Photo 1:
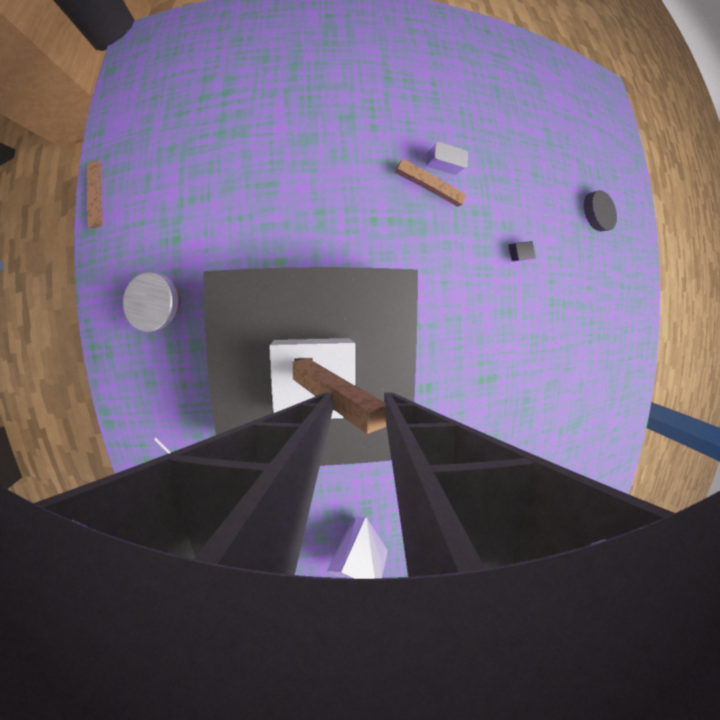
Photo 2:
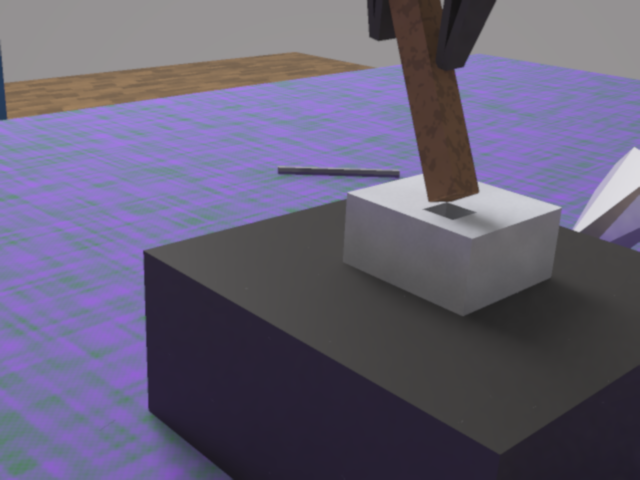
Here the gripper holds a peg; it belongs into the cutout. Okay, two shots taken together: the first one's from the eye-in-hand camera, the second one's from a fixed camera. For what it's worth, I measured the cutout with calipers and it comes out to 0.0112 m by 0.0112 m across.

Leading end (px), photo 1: (300, 368)
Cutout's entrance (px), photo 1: (303, 367)
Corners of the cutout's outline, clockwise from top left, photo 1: (292, 357), (313, 357), (313, 377), (293, 377)
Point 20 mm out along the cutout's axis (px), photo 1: (303, 376)
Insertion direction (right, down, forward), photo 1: [-0.18, -0.18, 0.97]
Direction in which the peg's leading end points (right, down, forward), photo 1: [-0.63, -0.30, 0.72]
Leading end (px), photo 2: (454, 198)
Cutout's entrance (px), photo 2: (449, 210)
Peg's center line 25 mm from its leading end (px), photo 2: (437, 113)
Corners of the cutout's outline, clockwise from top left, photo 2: (422, 209), (446, 202), (477, 212), (452, 220)
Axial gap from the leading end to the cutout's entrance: 4 mm
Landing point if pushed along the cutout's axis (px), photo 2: (452, 212)
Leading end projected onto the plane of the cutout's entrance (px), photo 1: (300, 367)

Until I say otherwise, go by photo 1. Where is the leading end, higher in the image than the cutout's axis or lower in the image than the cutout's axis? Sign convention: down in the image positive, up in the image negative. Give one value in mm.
0

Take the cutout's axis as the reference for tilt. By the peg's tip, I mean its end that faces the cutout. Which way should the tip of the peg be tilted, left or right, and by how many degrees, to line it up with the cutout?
Right, 29 degrees

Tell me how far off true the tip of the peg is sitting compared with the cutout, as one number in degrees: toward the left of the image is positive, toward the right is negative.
29°

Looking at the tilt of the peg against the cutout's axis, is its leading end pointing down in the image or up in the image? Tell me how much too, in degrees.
9° up

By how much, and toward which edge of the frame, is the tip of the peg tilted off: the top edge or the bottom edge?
9° toward the top edge

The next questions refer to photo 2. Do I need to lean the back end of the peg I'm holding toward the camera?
Yes.
